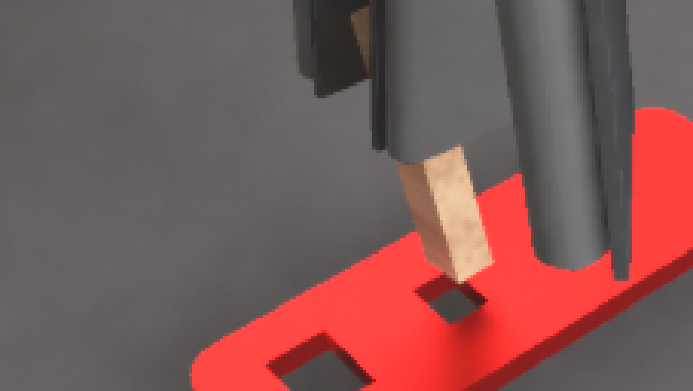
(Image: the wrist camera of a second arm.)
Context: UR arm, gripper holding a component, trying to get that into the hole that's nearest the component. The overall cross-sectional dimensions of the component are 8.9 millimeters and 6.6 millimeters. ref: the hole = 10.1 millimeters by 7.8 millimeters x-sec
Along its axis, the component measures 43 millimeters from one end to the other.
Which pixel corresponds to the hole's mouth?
x=450, y=296
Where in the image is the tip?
x=459, y=261
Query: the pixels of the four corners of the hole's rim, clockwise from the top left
x=411, y=290, x=451, y=267, x=490, y=301, x=449, y=325
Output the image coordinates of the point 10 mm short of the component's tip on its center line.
x=444, y=209
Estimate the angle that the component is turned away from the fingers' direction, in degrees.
16
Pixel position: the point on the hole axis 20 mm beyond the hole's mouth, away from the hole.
x=434, y=201
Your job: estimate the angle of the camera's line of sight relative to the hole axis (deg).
45
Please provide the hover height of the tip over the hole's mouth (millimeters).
5.5
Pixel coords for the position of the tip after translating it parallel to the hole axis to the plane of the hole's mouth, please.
x=463, y=286
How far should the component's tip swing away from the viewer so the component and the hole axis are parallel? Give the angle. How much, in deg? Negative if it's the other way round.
8
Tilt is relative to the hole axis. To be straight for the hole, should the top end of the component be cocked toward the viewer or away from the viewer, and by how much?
Toward the viewer, 8°
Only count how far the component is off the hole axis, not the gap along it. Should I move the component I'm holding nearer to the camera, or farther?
I should move it nearer.
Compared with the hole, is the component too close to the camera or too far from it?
Too far
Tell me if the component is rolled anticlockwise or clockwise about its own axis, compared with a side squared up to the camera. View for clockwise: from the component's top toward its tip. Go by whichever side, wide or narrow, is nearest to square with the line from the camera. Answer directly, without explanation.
anticlockwise
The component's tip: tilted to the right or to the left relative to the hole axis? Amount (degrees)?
6° right
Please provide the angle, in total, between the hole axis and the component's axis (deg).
10
